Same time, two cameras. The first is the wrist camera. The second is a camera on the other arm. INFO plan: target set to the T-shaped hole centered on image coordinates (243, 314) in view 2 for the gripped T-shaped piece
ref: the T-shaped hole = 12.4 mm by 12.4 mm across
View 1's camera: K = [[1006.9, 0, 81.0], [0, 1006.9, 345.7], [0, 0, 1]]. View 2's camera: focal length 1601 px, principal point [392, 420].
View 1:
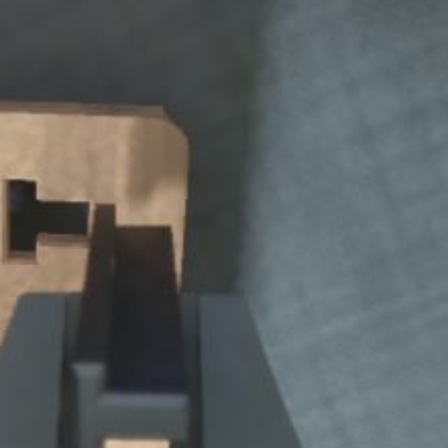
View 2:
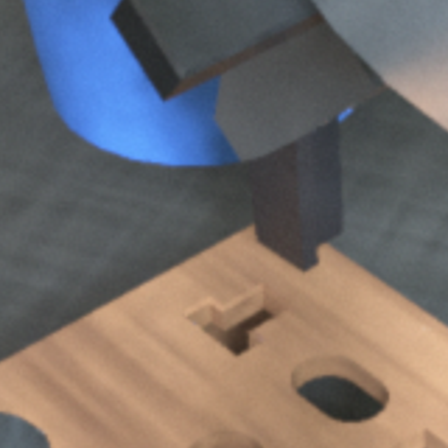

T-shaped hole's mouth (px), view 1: [47, 222]
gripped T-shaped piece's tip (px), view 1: [133, 239]
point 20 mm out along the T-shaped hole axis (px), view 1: [34, 266]
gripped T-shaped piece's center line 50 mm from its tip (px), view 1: [130, 396]
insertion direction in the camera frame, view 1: [0.05, -0.41, 0.91]
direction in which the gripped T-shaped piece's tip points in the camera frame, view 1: [0.05, -0.41, 0.91]
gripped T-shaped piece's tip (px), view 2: [306, 244]
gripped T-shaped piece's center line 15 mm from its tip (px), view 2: [301, 164]
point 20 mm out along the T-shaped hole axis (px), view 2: [232, 208]
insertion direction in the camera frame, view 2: [0.01, 0.71, 0.70]
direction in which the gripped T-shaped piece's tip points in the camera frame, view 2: [0.01, 0.71, 0.70]
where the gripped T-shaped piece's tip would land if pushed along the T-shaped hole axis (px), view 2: [308, 277]
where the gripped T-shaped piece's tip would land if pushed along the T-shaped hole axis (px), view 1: [133, 226]

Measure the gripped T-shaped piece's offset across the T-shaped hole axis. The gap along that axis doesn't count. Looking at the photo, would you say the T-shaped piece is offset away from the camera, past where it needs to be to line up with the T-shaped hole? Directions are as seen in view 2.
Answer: Yes

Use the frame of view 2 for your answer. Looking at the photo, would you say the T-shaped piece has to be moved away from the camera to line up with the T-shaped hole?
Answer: No

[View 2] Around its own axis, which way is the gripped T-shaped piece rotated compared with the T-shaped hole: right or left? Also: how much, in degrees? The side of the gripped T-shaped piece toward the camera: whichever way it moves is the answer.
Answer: right, 2°

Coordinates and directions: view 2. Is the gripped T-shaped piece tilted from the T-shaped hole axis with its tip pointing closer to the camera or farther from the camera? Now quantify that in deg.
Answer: 0°
